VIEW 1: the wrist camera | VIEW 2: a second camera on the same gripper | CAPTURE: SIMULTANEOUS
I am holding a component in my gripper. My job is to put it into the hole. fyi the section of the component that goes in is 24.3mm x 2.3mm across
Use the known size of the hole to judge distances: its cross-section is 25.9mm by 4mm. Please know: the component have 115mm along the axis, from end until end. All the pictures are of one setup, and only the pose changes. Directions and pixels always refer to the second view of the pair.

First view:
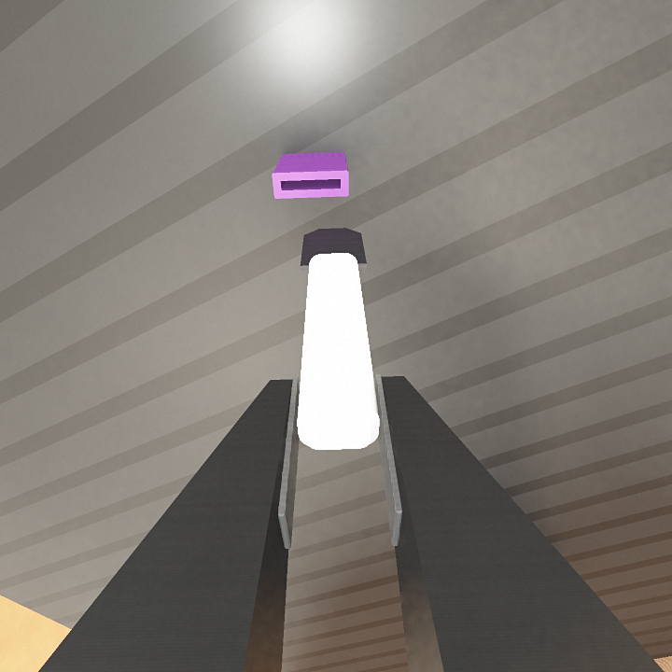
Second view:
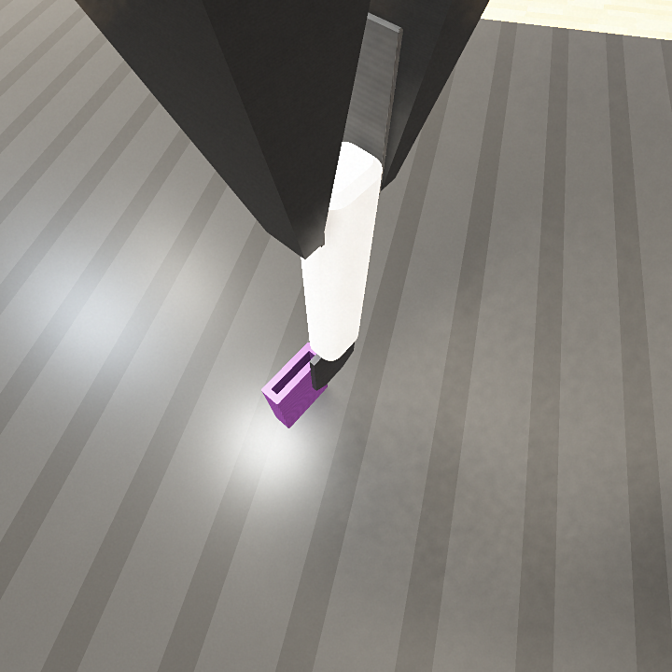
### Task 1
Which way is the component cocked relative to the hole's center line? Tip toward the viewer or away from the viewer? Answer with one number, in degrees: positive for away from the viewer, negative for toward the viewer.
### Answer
2
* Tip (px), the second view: [333, 375]
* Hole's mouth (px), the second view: [293, 372]
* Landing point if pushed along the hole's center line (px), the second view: [333, 381]

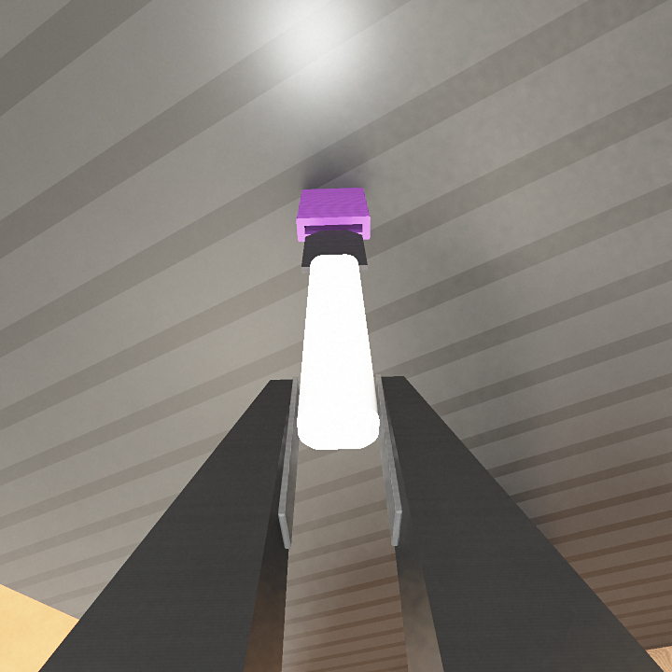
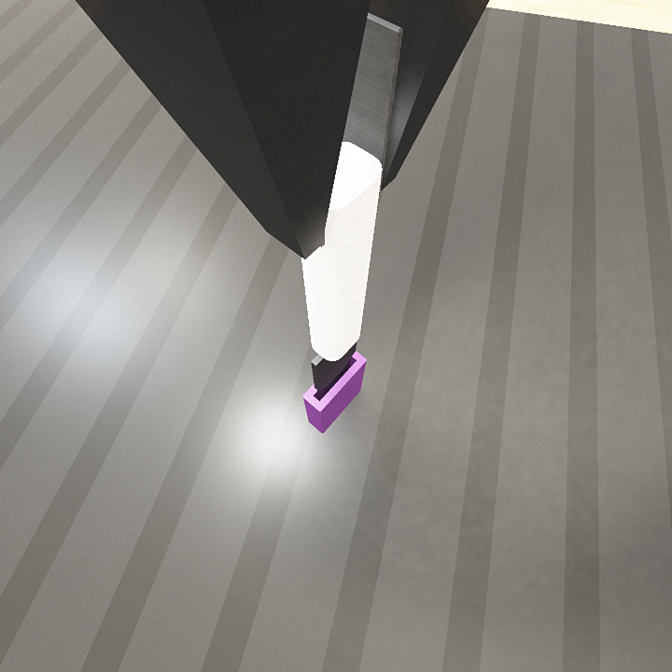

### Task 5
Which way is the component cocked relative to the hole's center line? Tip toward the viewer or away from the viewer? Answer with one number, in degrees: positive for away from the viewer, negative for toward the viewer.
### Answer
0
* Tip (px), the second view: [335, 375]
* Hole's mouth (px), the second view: [335, 377]
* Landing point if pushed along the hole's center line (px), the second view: [335, 377]

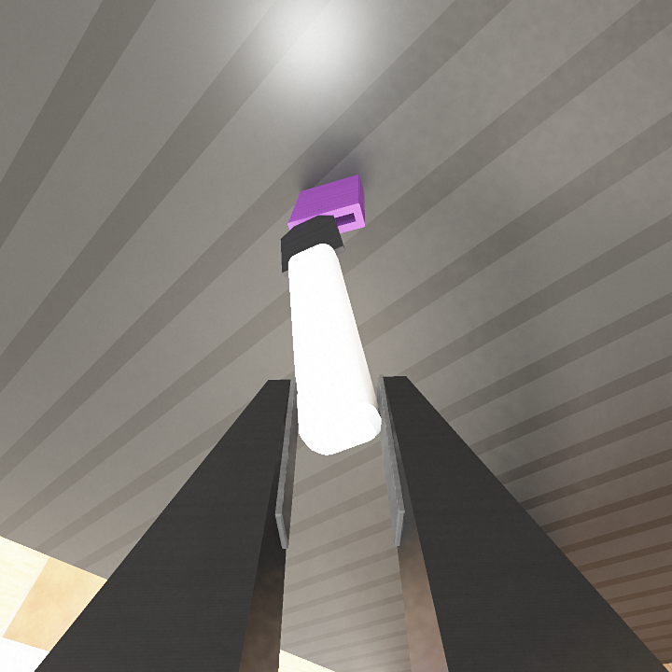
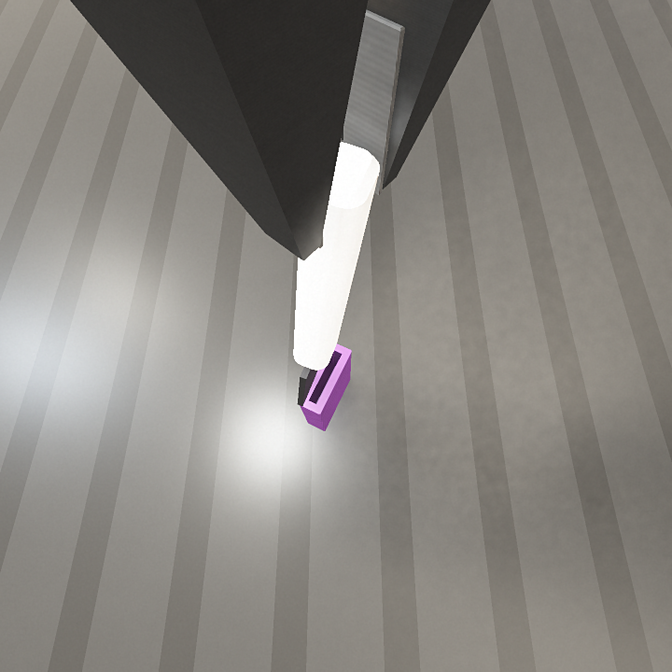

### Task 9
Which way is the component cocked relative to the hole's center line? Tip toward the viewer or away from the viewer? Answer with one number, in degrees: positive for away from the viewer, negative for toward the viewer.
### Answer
-4
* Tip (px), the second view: [309, 386]
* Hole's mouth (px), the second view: [325, 376]
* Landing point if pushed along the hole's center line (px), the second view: [310, 387]

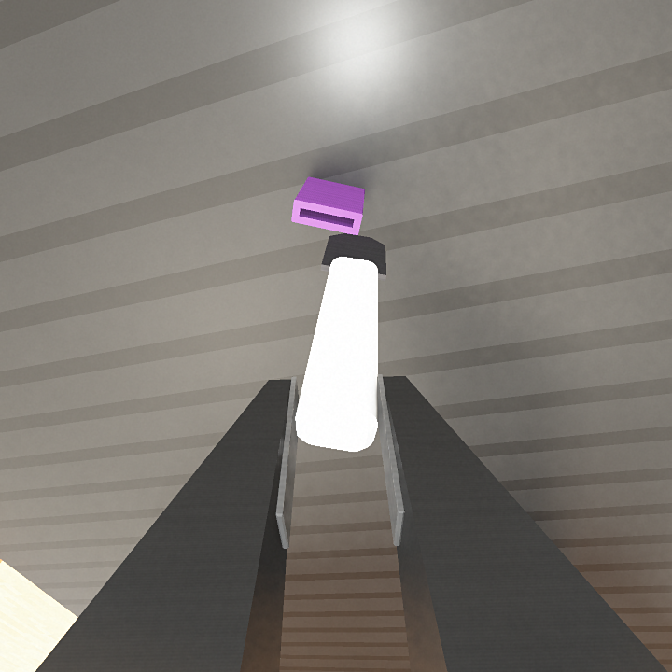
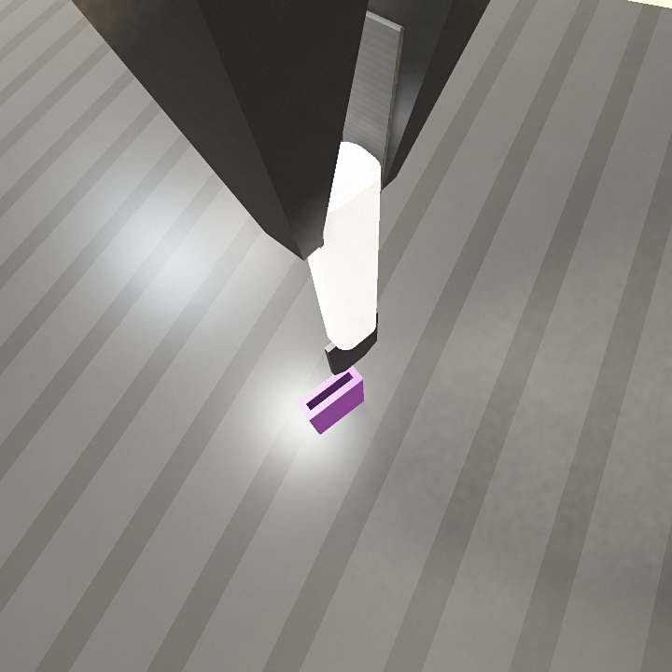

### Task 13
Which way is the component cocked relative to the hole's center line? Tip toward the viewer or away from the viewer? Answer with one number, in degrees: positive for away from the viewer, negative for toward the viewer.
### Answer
0
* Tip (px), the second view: [354, 361]
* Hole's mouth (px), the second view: [329, 390]
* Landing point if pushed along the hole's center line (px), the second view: [356, 371]
